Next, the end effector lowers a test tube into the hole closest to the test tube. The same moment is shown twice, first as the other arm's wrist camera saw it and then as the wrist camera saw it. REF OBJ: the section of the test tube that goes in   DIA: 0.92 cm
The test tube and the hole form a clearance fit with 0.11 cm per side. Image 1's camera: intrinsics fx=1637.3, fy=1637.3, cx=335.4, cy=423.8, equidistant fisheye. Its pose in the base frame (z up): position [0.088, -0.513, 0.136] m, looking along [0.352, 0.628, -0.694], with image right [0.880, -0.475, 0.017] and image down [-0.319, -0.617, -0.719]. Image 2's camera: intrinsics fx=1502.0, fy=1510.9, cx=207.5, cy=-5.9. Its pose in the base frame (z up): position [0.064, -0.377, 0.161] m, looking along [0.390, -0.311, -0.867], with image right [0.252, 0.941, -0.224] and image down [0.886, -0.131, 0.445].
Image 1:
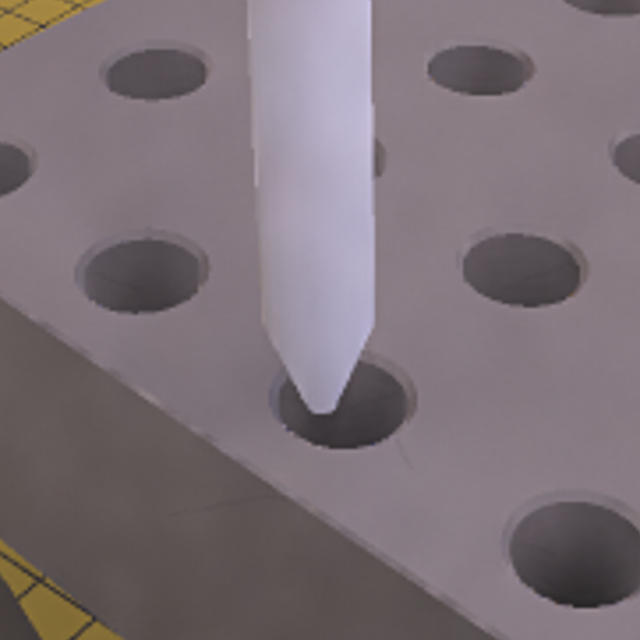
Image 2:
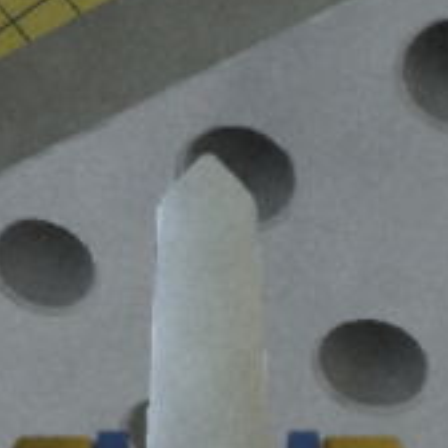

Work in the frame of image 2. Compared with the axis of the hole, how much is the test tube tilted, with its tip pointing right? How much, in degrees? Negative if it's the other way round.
-13

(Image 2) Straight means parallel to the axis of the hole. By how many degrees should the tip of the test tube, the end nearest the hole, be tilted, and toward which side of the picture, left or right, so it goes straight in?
13° to the right

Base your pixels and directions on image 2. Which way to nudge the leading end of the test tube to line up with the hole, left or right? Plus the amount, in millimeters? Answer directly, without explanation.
right, 3.2 mm

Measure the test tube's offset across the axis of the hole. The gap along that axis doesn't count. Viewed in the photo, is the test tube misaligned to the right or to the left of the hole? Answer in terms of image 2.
Left

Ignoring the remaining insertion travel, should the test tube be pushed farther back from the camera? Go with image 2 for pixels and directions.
Yes.

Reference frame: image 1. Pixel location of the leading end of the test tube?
[321, 406]

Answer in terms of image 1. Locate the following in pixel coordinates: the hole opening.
[342, 396]

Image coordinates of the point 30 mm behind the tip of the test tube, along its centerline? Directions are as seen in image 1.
[310, 65]

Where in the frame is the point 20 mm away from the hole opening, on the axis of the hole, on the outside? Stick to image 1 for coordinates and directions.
[348, 209]

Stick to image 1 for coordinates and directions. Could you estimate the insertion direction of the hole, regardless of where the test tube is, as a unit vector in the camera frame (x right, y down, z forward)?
[-0.02, 0.72, 0.69]

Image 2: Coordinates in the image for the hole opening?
[237, 179]

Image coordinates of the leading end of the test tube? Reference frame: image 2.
[207, 164]

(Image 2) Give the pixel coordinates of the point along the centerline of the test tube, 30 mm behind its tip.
[207, 379]

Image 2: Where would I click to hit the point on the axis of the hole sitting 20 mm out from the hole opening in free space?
[189, 306]

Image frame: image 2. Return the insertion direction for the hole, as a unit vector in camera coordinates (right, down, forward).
[0.22, -0.45, 0.87]

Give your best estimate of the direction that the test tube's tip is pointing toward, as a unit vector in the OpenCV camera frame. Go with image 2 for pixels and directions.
[0.00, -0.47, 0.88]

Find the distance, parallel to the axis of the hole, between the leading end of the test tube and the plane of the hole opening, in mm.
1.7 mm

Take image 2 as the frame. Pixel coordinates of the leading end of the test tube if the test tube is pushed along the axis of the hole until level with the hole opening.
[211, 154]

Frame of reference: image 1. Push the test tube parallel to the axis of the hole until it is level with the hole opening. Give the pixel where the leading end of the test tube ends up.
[321, 421]
